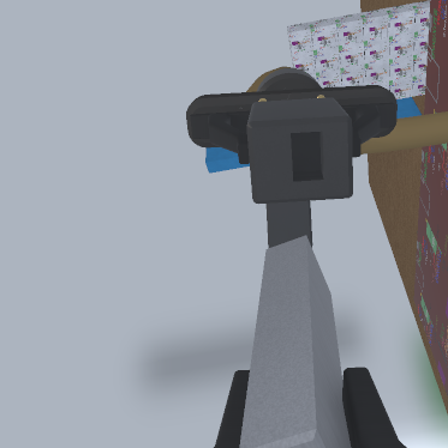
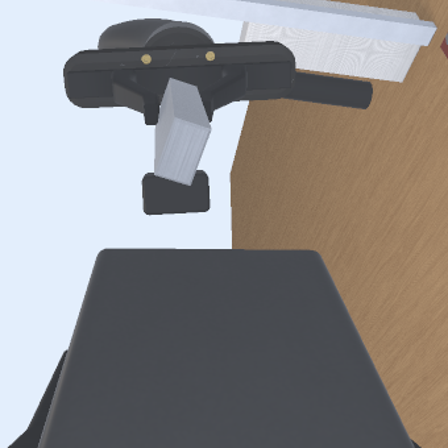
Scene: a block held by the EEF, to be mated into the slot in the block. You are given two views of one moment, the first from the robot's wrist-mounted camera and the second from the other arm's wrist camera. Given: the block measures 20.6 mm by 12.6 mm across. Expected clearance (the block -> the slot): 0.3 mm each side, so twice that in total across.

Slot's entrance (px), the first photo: (307, 156)
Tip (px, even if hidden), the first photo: (299, 270)
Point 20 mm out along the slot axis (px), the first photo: (311, 171)
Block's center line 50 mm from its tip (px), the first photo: (300, 400)
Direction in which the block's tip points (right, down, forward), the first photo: [0.01, -0.27, 0.96]
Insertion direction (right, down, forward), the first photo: [-0.04, -0.28, 0.96]
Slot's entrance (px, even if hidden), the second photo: (219, 331)
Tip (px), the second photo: (182, 153)
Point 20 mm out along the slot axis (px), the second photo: (214, 276)
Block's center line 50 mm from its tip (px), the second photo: (177, 113)
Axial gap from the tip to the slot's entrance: 6.39 cm
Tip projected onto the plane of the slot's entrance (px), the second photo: (182, 261)
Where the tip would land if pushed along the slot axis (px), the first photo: (290, 194)
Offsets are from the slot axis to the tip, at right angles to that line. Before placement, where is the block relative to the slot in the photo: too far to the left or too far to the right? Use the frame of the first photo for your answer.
It's too far to the left.
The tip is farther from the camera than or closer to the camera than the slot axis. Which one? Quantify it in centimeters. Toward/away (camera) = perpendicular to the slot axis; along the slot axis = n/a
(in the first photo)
Farther, 1.54 cm
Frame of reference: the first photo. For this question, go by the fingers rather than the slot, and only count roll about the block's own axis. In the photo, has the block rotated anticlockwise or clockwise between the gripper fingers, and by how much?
It has rotated 22° anticlockwise between the fingers.
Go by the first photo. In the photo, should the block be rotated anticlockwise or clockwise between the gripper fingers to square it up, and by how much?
It should be rotated 22° clockwise between the fingers.
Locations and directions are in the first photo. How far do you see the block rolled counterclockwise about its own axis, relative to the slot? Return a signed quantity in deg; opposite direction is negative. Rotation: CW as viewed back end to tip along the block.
18
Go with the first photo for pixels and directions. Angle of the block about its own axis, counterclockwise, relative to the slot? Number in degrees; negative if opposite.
18
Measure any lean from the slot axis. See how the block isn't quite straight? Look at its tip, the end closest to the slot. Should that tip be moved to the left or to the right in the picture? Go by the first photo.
Left
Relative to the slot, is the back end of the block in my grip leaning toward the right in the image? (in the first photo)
No
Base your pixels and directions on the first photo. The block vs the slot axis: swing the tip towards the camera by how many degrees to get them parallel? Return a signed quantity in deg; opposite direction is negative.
1
